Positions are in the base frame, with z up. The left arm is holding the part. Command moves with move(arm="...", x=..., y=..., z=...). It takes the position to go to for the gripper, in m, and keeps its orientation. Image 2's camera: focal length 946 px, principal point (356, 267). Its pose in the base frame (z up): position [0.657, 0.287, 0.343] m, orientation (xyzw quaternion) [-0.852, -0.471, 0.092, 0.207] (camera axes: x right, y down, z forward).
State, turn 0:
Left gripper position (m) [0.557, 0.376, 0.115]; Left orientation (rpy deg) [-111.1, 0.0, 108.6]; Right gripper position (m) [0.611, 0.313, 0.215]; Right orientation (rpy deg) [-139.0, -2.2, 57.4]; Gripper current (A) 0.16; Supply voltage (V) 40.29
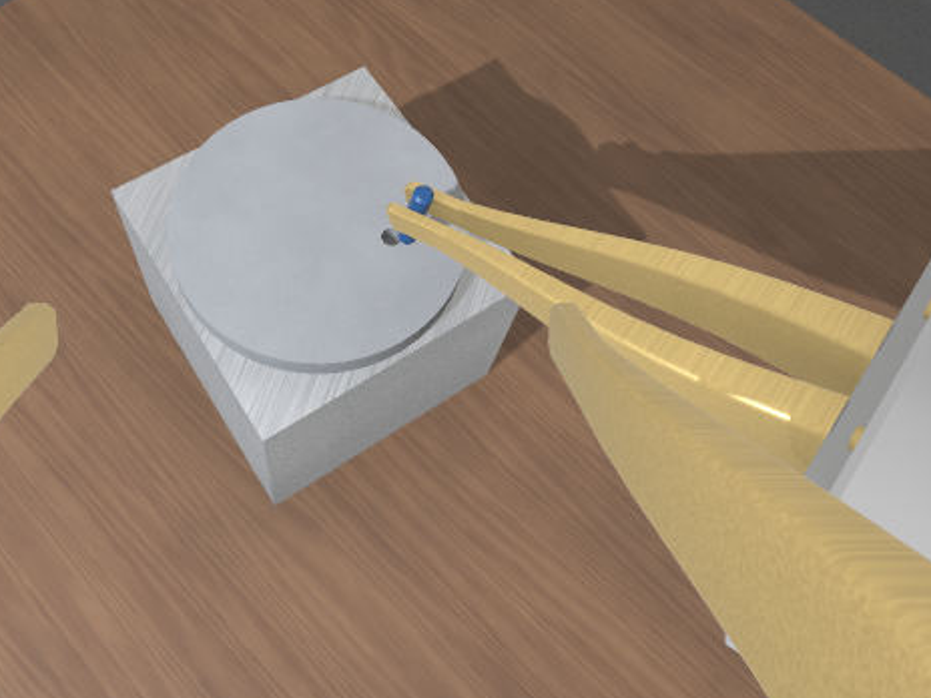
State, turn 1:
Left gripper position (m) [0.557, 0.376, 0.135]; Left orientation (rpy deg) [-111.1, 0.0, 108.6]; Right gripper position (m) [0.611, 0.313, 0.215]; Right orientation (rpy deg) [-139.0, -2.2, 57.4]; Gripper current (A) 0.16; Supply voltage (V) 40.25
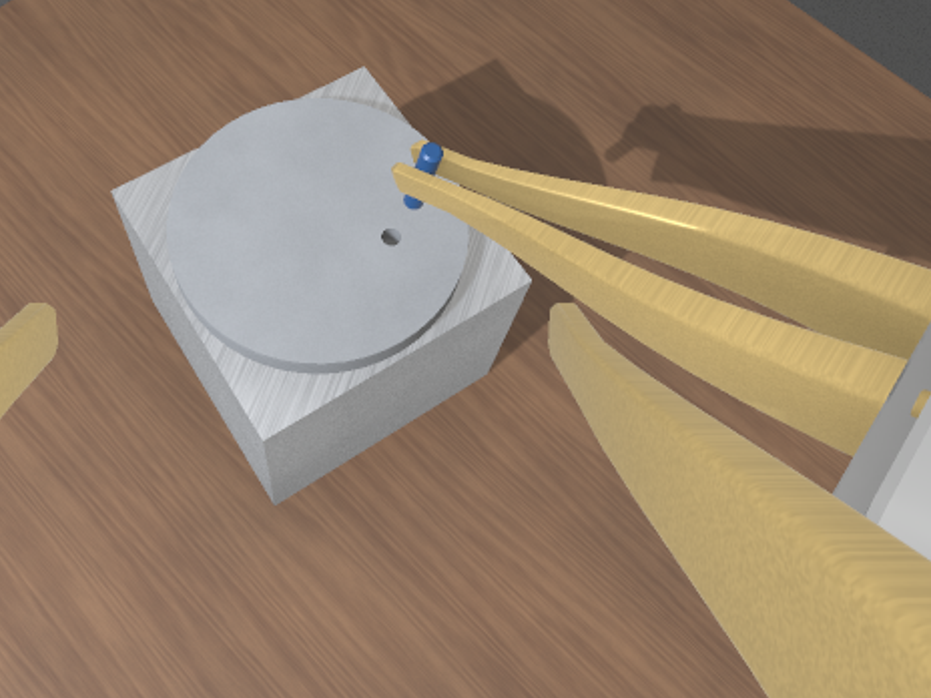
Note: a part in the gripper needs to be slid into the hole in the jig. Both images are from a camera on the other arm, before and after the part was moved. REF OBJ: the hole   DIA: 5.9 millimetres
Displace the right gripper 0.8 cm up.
move(arm="right", x=0.611, y=0.313, z=0.223)
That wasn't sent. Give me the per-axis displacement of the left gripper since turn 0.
[0.000, 0.000, 0.020]
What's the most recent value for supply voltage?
40.25 V
